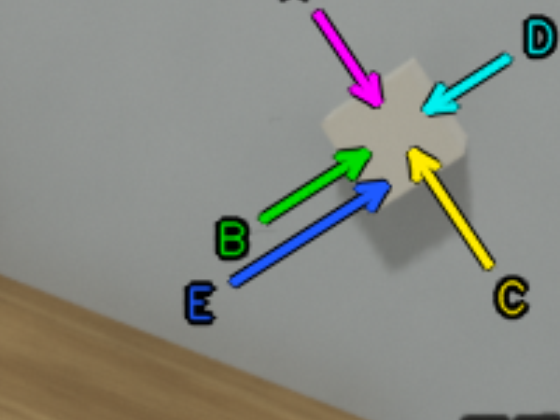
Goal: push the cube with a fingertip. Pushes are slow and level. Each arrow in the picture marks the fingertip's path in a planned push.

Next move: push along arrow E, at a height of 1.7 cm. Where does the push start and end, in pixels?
From (234, 281) to (384, 186)

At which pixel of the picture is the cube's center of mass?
(396, 131)

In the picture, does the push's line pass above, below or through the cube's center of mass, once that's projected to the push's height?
Below it

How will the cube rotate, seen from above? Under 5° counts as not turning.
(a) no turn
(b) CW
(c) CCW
c
